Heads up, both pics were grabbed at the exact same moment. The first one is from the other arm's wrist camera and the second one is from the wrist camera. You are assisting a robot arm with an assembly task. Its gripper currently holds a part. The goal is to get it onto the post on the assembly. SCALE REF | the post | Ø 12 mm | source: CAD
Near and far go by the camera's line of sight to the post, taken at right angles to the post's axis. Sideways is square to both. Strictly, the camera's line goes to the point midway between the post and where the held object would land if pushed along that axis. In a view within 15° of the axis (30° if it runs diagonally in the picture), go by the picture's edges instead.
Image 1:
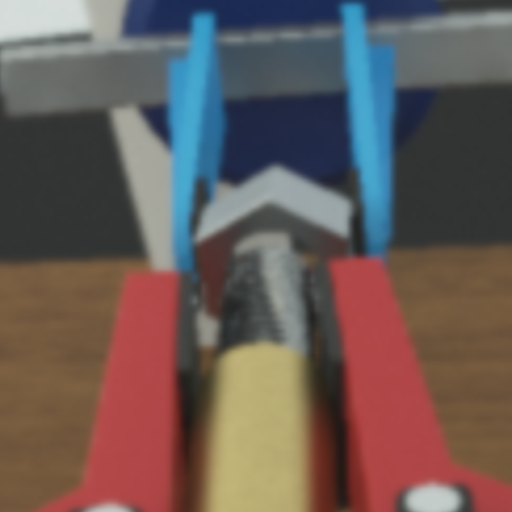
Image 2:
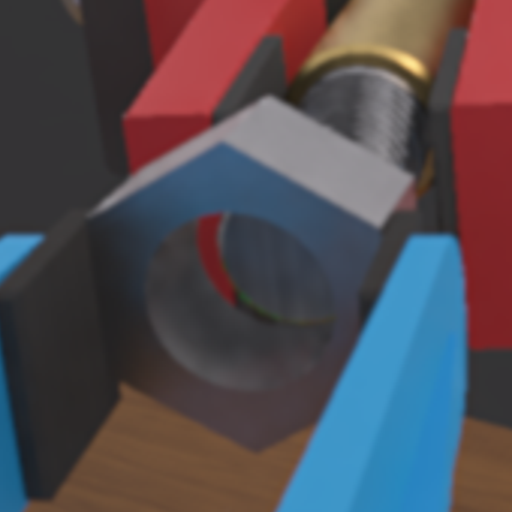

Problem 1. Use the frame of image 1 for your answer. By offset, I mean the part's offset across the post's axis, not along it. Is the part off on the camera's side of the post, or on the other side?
the camera's side
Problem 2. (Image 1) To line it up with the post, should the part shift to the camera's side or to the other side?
the other side
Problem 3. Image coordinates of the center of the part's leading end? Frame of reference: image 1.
(274, 276)
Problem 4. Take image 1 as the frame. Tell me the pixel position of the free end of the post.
(268, 285)
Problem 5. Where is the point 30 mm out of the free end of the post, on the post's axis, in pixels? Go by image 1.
(272, 192)
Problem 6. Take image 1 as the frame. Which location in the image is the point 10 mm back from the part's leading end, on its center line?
(280, 242)
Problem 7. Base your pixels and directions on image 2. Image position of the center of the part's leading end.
(285, 247)
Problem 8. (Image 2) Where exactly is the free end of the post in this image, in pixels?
(298, 251)
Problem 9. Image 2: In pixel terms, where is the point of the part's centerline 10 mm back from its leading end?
(241, 302)
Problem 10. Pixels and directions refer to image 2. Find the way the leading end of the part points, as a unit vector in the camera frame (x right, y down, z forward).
[0.08, -0.39, 0.92]
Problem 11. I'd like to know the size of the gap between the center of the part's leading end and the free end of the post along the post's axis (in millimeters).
0.9 mm
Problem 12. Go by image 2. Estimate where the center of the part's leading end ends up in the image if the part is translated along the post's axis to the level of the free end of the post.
(287, 242)
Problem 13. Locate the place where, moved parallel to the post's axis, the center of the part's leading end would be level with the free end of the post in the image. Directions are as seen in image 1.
(274, 279)
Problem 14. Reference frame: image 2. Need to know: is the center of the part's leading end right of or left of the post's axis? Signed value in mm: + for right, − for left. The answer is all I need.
-1.0
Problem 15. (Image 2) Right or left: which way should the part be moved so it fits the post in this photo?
right
